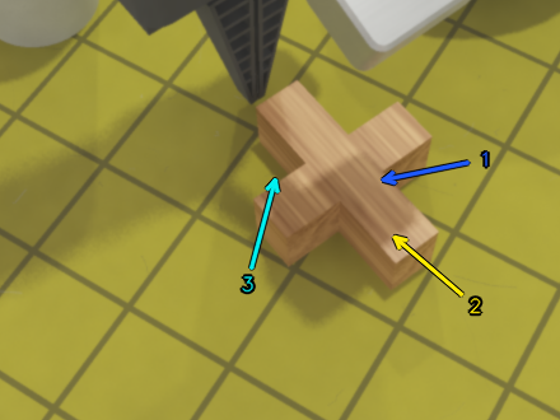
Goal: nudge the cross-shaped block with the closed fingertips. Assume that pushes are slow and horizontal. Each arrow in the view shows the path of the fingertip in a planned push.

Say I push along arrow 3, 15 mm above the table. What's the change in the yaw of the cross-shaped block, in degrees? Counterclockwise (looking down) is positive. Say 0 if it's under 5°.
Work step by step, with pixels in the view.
The push goes from (251, 267) to (275, 180).
In the view, it goes mostly up.
The center of mass is at (343, 183).
The push's line passes left of the center of mass.
Pushing up, left of the center of mass, turns it clockwise.
Answer: -25
